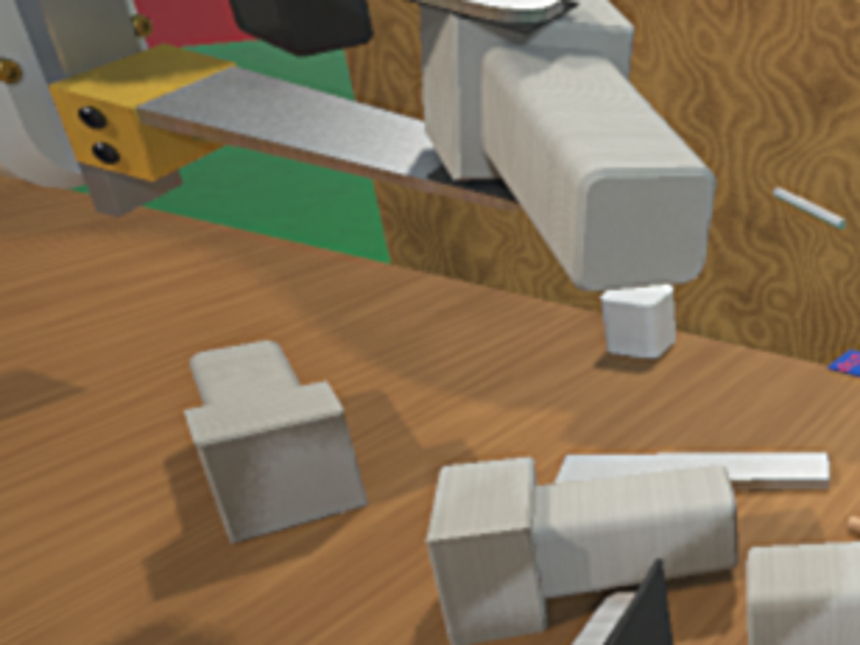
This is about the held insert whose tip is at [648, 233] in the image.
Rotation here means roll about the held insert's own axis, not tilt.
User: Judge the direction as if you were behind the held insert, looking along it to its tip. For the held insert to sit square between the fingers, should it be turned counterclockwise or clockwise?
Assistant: Clockwise
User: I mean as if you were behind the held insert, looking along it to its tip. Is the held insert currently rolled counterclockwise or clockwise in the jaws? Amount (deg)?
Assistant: Counterclockwise, 4°
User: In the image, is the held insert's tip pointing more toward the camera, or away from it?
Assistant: Toward
